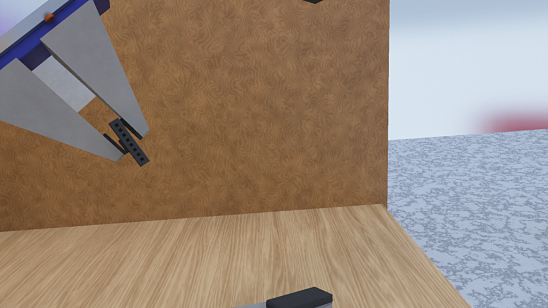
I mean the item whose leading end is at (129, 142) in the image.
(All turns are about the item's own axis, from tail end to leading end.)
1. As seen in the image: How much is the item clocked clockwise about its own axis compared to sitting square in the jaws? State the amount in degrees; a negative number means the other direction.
11
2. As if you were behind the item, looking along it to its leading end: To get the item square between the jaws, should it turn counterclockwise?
no
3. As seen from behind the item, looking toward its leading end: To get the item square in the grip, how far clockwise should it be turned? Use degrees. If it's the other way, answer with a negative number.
11
